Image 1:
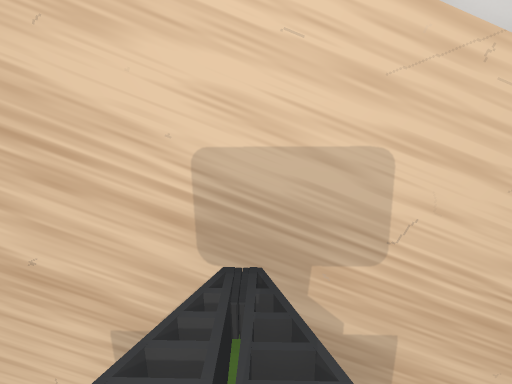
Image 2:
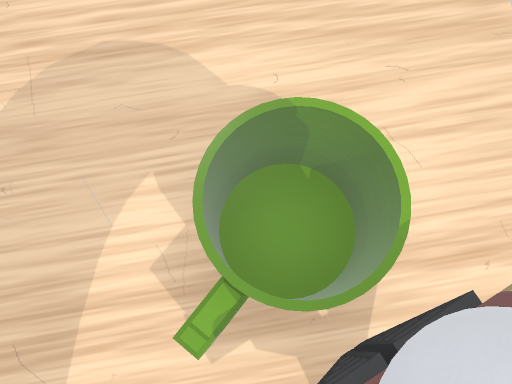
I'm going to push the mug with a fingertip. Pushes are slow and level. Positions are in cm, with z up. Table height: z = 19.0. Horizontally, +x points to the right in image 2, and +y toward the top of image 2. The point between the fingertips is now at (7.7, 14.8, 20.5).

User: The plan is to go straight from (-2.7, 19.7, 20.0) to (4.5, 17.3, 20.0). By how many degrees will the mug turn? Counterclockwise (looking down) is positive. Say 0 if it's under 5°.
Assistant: 58
